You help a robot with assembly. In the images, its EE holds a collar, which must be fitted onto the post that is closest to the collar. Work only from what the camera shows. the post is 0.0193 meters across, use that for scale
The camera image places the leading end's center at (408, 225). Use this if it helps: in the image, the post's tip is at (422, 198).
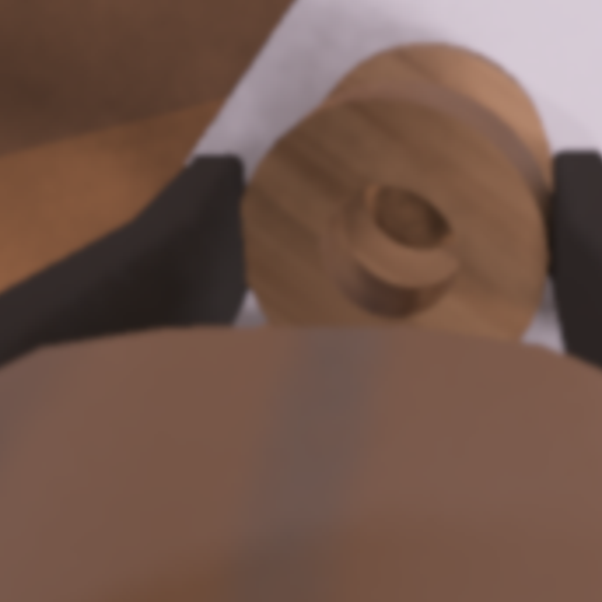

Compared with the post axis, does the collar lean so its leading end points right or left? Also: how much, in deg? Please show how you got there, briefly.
Leading end at (408, 225)
10 mm back along its center line: (392, 248)
If it were straight, that would be at (404, 244)
The difference has a component of 11.1 px left
At about 6.9 px/mm, that's 11.1 / 6.9 = 1.6 mm
Its tail end leans asin(1.6 / 10) = 9° that way, so its leading end points right
Answer: right, 9°
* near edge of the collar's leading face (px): (431, 83)
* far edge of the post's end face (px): (414, 241)
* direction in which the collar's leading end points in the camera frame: [0.19, -0.31, 0.93]
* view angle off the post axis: 15°
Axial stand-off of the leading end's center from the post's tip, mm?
Can't tell exactly when looking along the axis: about 6 to 26 mm. A side view would settle it.
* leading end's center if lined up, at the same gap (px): (418, 222)
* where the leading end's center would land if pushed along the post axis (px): (412, 201)
